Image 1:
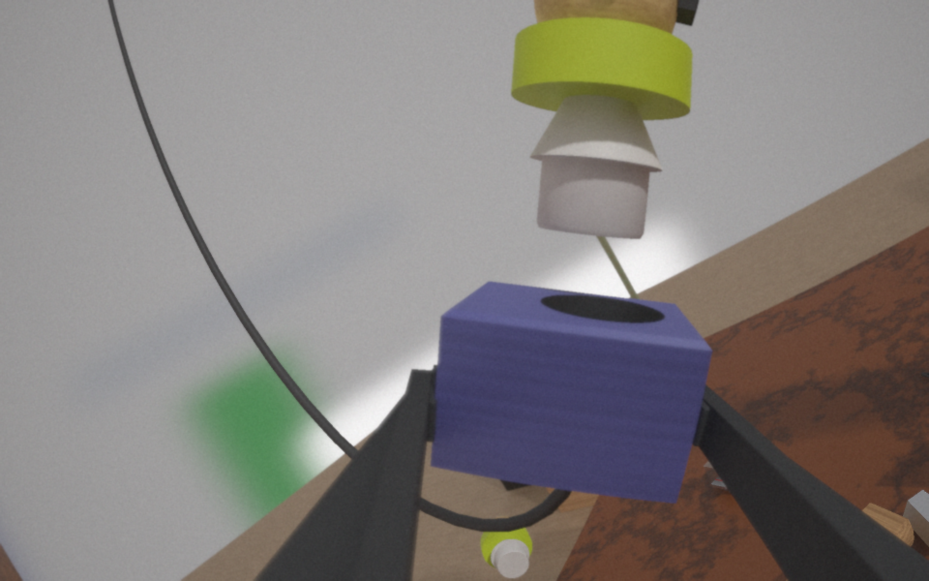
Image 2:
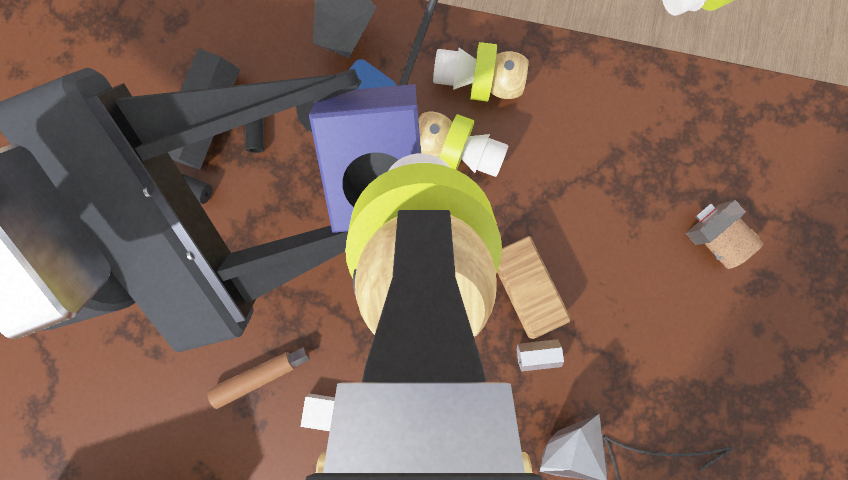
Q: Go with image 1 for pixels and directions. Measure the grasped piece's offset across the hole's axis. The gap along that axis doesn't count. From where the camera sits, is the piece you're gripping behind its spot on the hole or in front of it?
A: Behind
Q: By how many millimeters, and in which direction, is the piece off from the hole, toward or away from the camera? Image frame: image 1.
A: 17.0 mm away from the camera
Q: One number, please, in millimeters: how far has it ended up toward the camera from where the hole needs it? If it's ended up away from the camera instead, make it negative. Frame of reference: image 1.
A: -17.0 mm
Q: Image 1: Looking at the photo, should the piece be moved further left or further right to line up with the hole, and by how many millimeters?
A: Further right, 5.1 mm
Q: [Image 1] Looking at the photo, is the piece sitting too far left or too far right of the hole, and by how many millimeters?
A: Too far left, 5.1 mm
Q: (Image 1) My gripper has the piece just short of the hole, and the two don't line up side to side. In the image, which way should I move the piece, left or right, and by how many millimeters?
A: Right, 5.1 mm
